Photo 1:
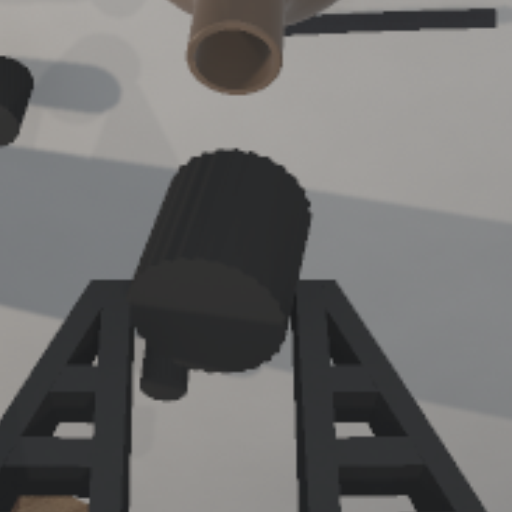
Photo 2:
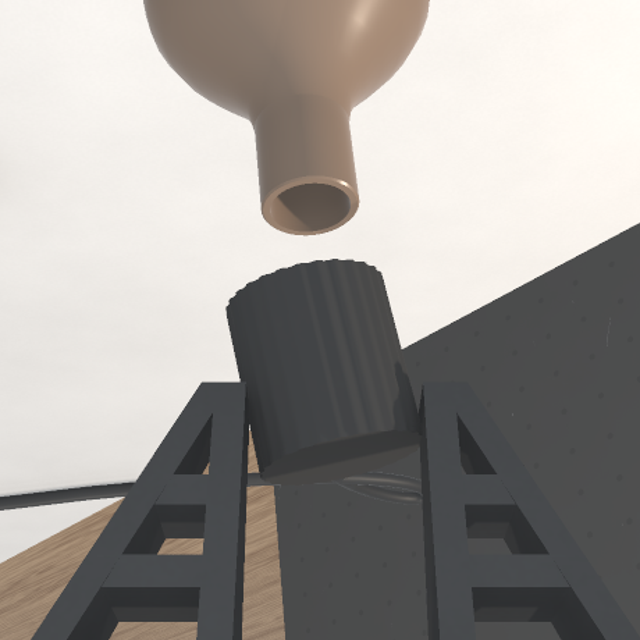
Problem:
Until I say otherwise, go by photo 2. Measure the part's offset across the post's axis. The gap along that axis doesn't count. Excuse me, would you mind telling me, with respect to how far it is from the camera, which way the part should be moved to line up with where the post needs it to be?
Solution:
Farther from the camera

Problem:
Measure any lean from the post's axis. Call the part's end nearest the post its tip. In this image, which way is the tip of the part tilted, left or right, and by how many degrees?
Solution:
Left, 7 degrees

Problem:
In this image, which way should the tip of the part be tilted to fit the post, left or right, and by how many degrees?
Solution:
Right, 7 degrees

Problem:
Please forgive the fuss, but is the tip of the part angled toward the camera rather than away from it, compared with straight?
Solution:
Yes

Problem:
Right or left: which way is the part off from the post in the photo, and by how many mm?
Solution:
Left, 1.6 mm

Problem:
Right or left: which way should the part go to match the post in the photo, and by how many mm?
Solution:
Right, 1.6 mm
